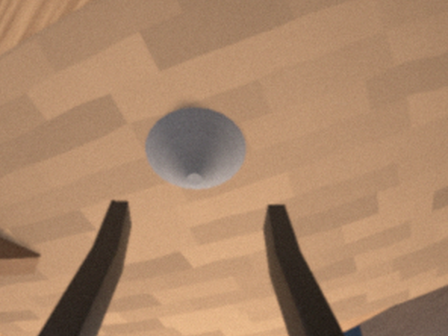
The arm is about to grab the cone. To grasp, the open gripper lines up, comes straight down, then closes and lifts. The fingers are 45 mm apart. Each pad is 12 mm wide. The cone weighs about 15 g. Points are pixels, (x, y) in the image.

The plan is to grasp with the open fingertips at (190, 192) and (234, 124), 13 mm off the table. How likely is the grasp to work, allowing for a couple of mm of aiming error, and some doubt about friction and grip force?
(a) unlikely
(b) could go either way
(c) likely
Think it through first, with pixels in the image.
Way in: clear.
The fingers overlap it by 9 mm from their tips.
They meet a corner or a slope.
That's too steep for friction to hold.
Answer: a
